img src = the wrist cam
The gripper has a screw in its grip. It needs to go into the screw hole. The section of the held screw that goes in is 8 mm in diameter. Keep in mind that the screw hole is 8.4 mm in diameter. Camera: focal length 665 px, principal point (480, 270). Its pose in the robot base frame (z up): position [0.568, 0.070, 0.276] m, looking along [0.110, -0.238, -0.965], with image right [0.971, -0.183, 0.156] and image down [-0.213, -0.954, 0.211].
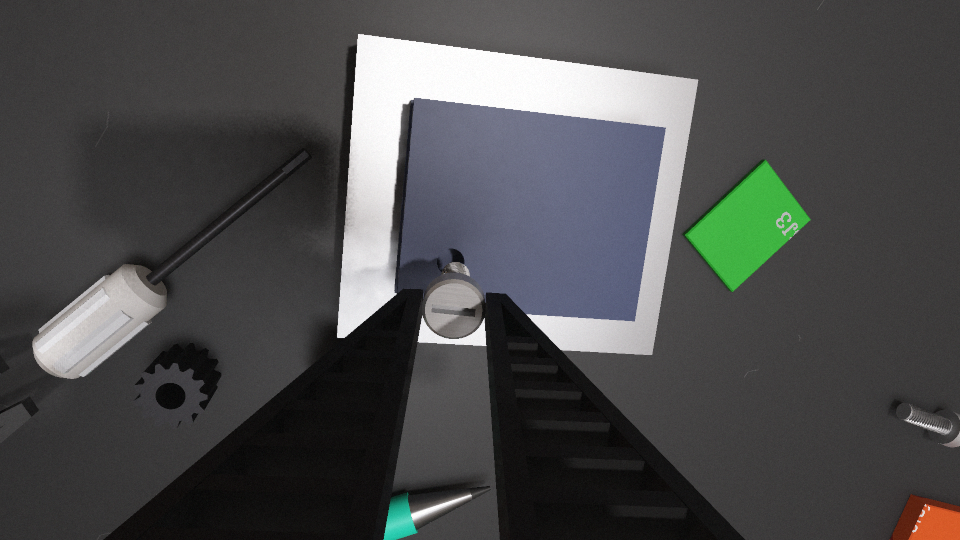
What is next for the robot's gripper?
Swing the screw's rear end 8° to the right and 4° toward the top of the picture, pivoting on its leading end. Move the screw 0.6 mm to the right. Then push it straight in.

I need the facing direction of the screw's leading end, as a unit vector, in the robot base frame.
[0.15, 0.05, -0.99]

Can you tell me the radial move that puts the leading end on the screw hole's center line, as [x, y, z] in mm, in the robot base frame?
[0.6, 0.1, 0.0]

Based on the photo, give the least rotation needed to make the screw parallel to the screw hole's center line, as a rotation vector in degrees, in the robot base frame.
[-3, 8, 0]
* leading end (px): (455, 274)
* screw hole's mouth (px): (450, 262)
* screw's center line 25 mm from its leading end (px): (453, 305)
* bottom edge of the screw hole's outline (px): (450, 275)
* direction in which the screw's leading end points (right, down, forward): [-0.02, -0.29, 0.96]
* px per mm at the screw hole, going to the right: 3.3
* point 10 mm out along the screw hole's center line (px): (454, 269)
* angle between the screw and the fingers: 0°

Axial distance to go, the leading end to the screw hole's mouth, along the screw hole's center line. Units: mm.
Can't tell exactly from nearly end-on: about 9 to 31 mm. A side view would help.
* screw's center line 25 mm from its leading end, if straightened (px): (467, 297)
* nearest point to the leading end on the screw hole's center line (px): (457, 274)
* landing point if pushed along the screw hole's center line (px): (448, 262)
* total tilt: 9°
